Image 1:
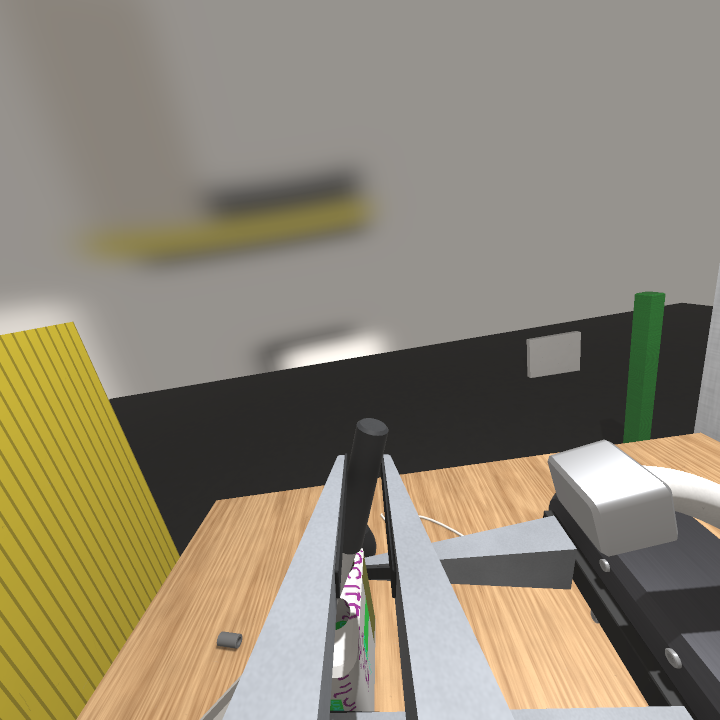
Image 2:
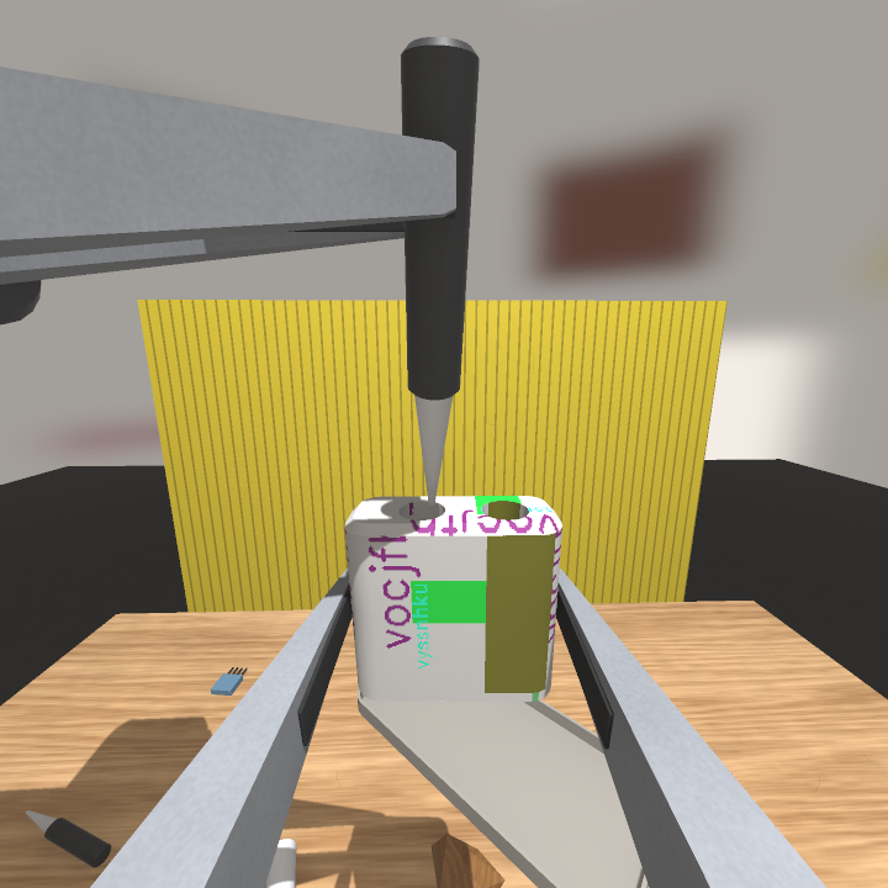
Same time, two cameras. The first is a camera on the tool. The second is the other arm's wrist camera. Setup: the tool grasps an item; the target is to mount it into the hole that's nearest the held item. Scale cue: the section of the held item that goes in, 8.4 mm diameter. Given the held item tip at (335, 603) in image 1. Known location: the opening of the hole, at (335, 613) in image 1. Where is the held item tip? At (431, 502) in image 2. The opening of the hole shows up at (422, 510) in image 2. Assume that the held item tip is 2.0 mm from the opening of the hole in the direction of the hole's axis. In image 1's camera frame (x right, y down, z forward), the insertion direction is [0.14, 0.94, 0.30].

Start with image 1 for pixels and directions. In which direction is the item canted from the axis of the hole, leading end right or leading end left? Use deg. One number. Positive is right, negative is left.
-17.7

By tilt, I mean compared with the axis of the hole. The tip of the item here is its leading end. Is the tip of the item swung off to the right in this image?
No.

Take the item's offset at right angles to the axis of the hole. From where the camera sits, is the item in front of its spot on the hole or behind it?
behind
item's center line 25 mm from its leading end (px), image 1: (345, 555)
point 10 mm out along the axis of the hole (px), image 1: (331, 595)
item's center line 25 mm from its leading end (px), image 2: (433, 416)
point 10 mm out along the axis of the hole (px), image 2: (420, 473)
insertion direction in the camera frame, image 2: [0.01, 0.97, 0.25]
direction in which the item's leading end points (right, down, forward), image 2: [-0.03, 0.85, 0.53]
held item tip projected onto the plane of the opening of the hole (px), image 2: (431, 510)
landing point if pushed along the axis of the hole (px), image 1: (336, 606)
